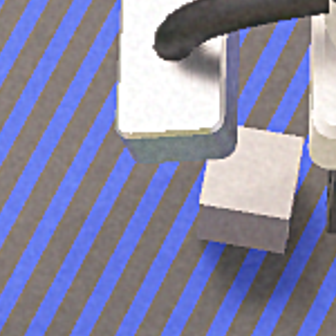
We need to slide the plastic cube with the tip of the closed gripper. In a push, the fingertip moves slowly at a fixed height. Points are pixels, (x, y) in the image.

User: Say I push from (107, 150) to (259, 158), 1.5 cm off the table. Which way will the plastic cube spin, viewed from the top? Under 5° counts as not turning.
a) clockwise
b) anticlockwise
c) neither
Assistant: a
